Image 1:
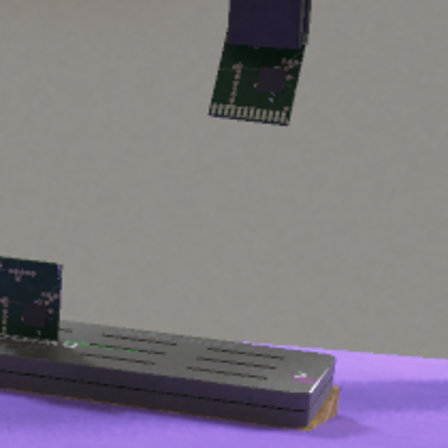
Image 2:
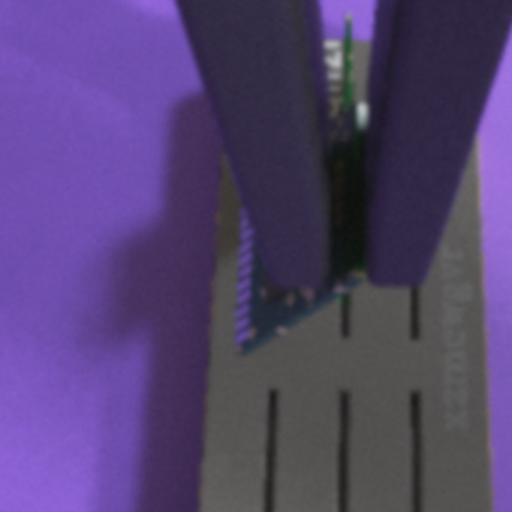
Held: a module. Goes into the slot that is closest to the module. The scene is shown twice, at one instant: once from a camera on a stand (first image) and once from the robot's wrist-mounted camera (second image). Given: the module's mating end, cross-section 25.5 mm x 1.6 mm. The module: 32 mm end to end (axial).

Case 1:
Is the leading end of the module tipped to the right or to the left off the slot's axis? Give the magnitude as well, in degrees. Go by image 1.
left, 7°
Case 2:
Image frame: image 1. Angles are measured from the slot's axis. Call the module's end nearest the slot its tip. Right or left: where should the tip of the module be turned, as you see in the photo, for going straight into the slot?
right
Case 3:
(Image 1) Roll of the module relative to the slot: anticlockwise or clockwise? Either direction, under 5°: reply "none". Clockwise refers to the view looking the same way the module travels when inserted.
none
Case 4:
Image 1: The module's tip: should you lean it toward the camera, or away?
away
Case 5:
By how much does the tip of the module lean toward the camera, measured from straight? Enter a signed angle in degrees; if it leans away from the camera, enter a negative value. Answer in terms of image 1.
31°
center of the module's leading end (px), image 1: [248, 120]
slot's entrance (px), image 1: [227, 373]
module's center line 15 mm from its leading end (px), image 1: [257, 77]
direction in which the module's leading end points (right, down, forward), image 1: [-0.21, 0.95, -0.23]
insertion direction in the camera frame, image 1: [-0.07, 0.95, 0.30]
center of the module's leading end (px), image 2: [242, 273]
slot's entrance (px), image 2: [269, 452]
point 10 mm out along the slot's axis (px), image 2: [267, 435]
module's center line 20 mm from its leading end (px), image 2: [313, 222]
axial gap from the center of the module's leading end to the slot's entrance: 81.4 mm
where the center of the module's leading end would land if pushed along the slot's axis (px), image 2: [270, 452]
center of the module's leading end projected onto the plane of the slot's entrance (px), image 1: [227, 373]
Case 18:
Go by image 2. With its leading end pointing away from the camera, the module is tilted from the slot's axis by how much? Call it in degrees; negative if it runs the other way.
8
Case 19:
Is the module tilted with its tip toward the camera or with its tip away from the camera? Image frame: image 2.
It's tilted 8° with its tip away from the camera.
